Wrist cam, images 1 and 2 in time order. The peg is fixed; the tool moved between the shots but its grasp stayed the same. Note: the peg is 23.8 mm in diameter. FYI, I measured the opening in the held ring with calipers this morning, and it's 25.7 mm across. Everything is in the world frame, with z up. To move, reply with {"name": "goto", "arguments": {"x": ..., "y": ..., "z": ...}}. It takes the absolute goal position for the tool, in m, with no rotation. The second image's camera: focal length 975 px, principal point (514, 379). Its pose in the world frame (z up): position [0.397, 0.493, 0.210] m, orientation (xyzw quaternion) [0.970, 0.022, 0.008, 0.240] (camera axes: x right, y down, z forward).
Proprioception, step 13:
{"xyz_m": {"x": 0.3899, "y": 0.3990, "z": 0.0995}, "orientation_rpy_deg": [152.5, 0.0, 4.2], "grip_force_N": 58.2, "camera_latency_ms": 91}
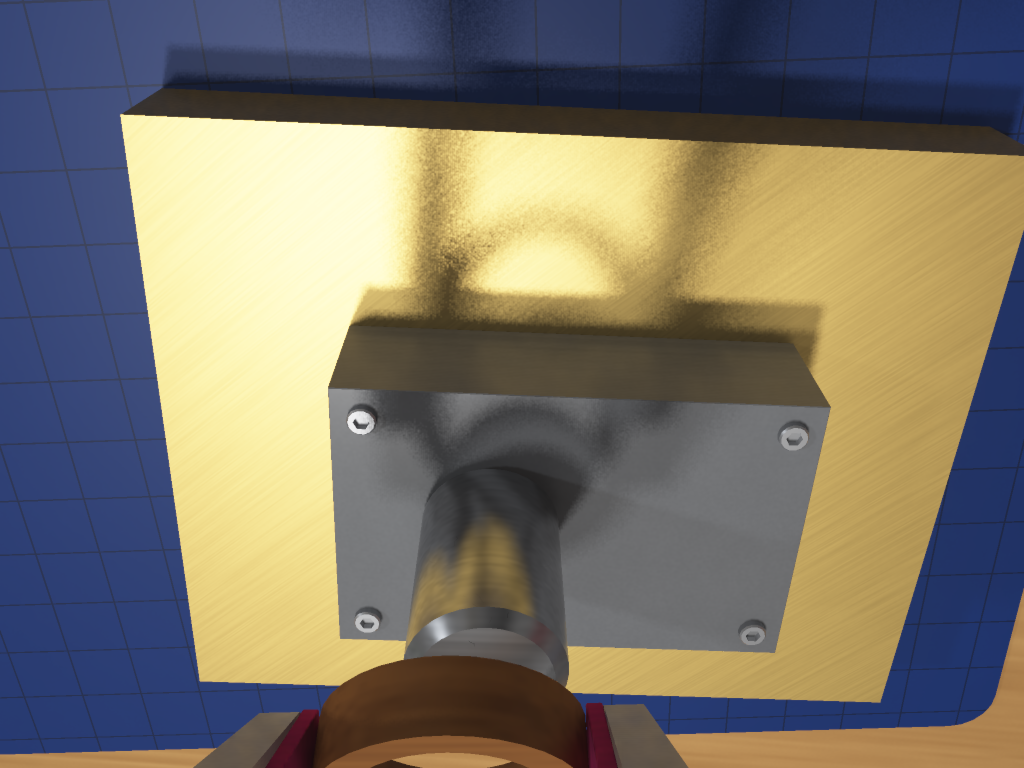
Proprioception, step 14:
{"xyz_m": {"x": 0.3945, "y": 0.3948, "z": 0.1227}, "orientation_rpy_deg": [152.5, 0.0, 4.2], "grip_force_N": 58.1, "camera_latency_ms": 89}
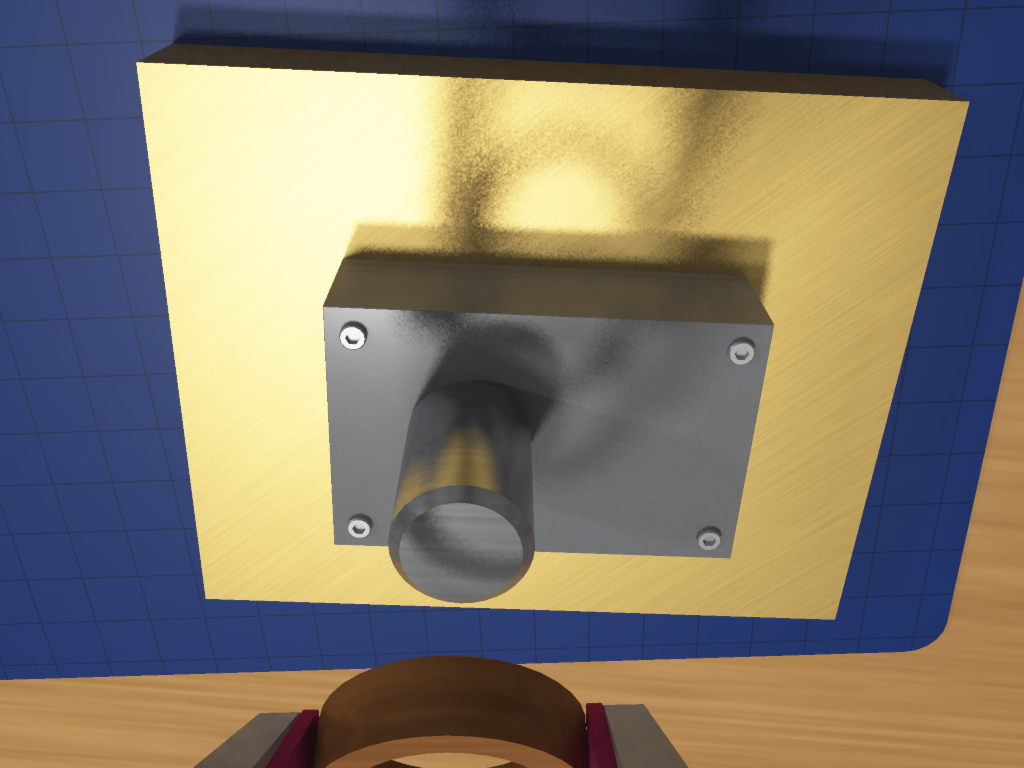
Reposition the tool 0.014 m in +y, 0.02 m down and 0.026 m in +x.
{"name": "goto", "arguments": {"x": 0.4205, "y": 0.4088, "z": 0.1027}}

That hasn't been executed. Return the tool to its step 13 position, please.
{"name": "goto", "arguments": {"x": 0.3899, "y": 0.3990, "z": 0.0995}}
